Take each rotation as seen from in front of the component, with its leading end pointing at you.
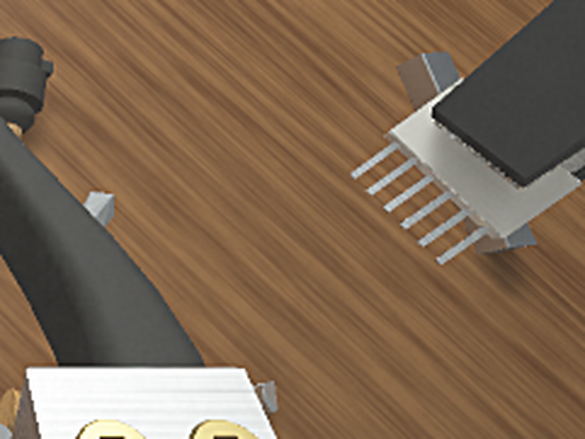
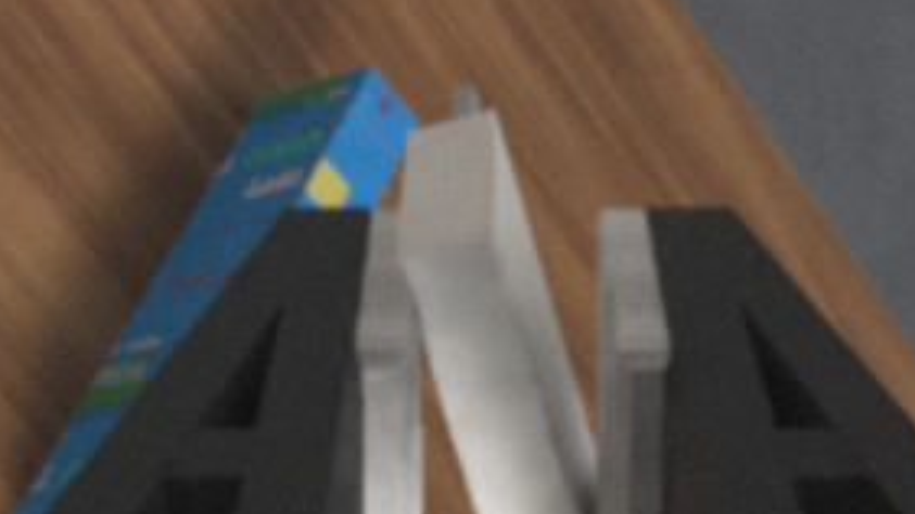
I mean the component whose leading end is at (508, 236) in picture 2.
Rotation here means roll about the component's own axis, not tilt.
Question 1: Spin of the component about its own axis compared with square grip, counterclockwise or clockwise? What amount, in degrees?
clockwise, 15.8°
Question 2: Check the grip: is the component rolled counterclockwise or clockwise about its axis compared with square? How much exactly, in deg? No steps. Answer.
clockwise, 15.8°
